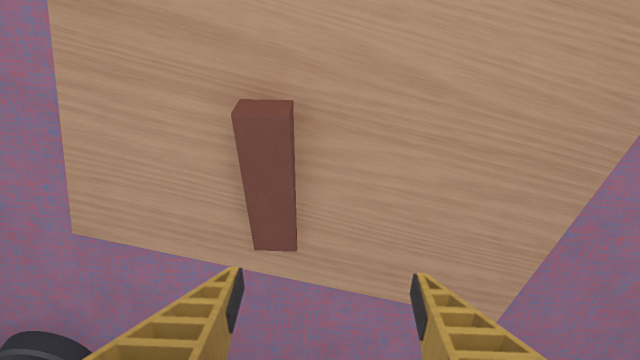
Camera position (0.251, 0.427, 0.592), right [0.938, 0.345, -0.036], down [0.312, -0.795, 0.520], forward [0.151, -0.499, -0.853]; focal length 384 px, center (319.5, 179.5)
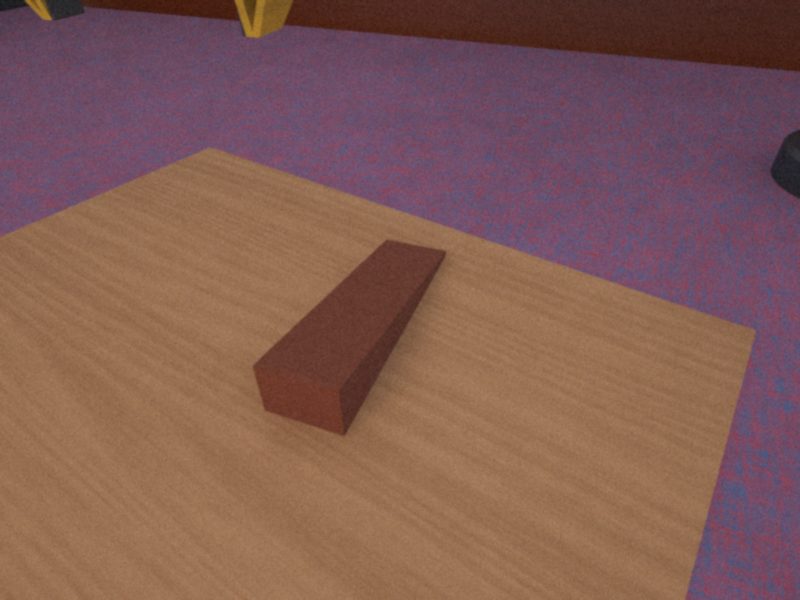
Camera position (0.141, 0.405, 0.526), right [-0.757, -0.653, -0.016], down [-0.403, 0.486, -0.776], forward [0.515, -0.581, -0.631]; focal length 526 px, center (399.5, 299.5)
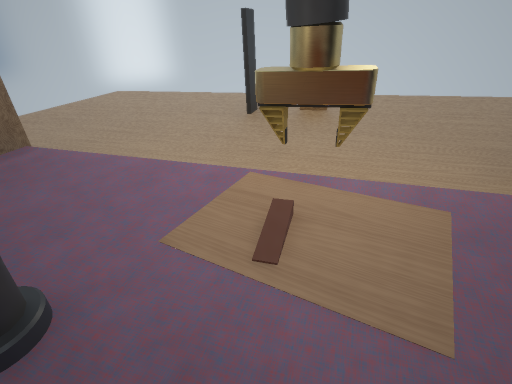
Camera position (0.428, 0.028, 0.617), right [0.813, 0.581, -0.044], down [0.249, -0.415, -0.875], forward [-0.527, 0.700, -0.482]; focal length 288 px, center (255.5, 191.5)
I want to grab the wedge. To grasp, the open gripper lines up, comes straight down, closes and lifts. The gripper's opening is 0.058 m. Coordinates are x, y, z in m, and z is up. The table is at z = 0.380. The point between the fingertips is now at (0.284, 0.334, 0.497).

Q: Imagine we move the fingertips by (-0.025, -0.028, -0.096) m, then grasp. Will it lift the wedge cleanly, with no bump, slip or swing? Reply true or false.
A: false

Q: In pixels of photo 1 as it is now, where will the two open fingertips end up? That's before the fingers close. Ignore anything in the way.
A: (224, 177) and (323, 179)

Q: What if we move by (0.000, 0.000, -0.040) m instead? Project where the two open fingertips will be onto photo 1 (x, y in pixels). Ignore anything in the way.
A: (262, 210) and (395, 214)

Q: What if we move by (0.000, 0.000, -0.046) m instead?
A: (264, 202) and (394, 206)
